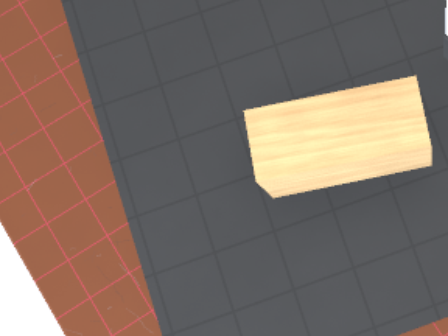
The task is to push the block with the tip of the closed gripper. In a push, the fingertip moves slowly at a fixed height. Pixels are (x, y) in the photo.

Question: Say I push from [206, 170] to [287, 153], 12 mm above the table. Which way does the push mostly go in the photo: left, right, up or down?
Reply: right

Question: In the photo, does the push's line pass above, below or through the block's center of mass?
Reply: Through it

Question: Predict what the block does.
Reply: It slides along with almost no turn.
